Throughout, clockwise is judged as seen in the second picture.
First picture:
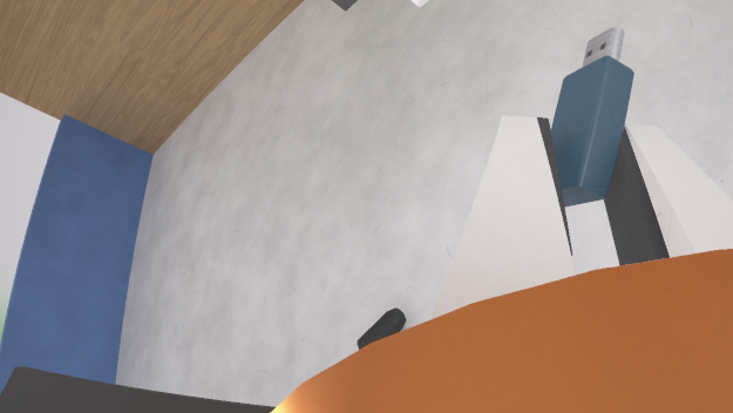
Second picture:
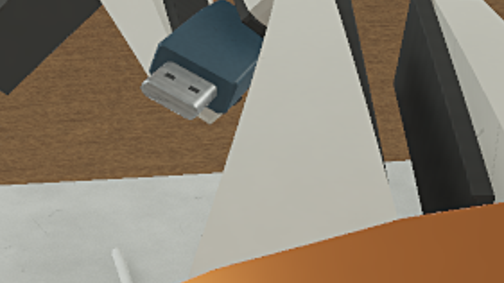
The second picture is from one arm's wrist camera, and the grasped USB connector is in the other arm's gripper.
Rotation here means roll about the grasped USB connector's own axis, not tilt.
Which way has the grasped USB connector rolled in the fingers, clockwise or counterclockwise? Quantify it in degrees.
counterclockwise, 24°
